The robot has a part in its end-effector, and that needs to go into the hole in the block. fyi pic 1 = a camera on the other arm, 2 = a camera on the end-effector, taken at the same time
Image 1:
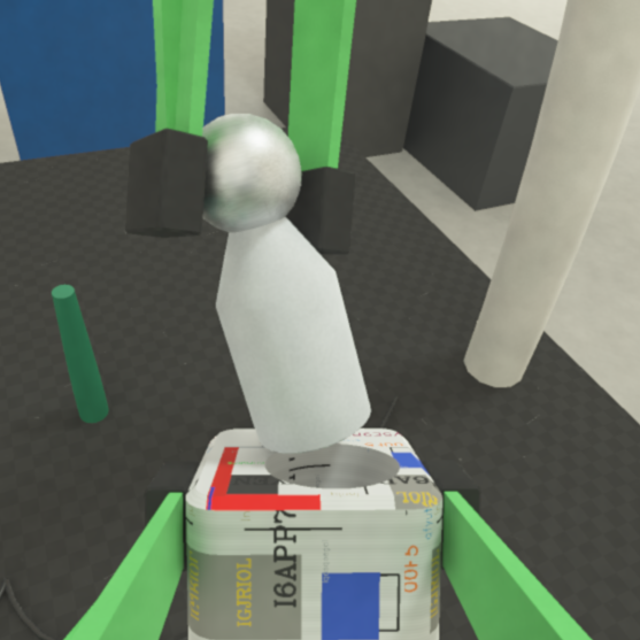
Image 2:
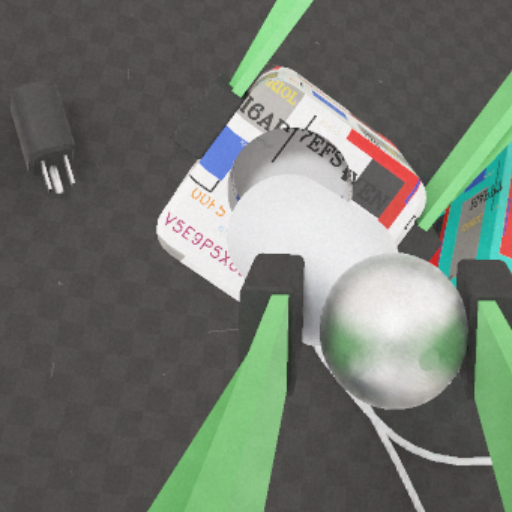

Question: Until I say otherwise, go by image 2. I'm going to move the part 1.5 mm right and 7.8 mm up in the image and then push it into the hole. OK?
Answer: No. Swing the part's rear end 19 degrees left, pivoting on its leading end. Then make that move, and slide it straight in.
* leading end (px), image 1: (314, 423)
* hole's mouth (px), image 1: (332, 463)
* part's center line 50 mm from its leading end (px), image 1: (251, 203)
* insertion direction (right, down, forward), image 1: [0.00, 1.00, 0.10]
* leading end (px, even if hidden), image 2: (283, 231)
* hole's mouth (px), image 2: (290, 189)
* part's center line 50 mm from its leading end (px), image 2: (378, 315)
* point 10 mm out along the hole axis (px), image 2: (290, 199)
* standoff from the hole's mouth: 6.9 mm
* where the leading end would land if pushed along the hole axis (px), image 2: (284, 222)
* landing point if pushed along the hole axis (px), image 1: (314, 453)
